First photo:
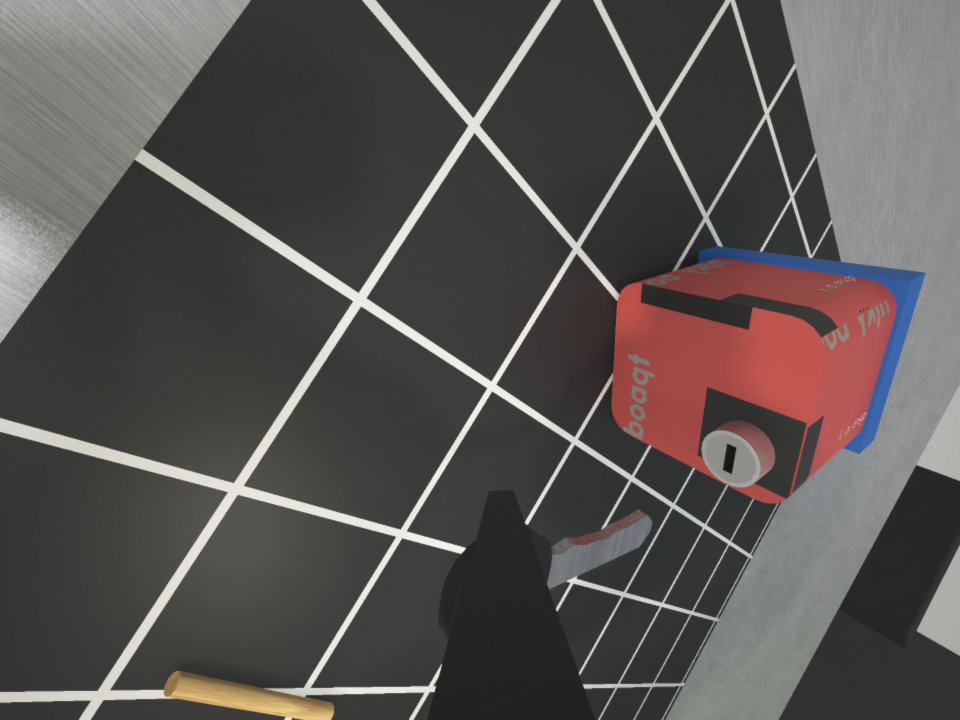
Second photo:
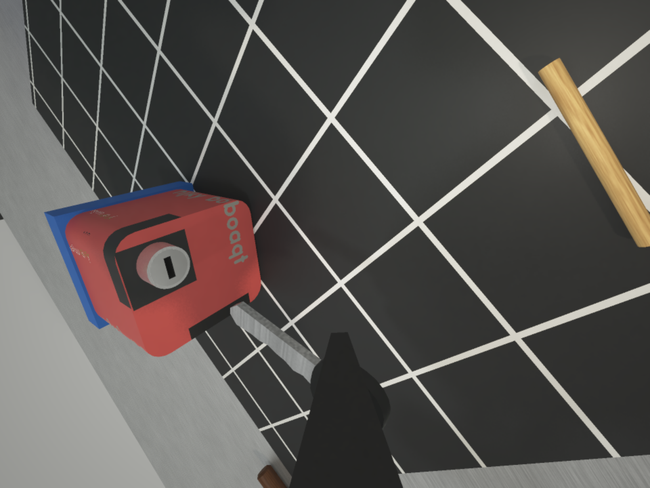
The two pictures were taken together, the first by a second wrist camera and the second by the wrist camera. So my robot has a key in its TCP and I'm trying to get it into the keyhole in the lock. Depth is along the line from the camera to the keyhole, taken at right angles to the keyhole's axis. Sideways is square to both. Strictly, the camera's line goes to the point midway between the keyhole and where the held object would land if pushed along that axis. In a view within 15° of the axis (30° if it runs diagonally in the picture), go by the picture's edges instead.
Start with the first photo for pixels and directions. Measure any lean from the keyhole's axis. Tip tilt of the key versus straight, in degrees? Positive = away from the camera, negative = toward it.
+12.8°

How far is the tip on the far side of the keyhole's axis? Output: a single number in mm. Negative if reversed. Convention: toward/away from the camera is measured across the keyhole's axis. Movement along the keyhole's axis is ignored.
-3

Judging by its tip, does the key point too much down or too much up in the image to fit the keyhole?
down

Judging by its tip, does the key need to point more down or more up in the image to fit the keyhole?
up
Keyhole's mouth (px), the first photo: (729, 458)
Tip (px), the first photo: (646, 524)
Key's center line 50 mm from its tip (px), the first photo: (475, 597)
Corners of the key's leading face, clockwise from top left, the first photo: (643, 516), (652, 522), (649, 532), (640, 526)
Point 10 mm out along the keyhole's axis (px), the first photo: (710, 472)
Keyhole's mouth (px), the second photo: (169, 267)
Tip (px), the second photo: (233, 308)
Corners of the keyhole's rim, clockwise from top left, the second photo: (163, 258), (170, 255), (175, 276), (169, 279)
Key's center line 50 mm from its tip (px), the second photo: (364, 410)
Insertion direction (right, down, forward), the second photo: [-0.81, -0.19, 0.55]
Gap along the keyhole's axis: 42 mm
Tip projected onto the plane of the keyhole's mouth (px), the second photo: (164, 275)
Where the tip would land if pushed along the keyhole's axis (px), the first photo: (739, 455)
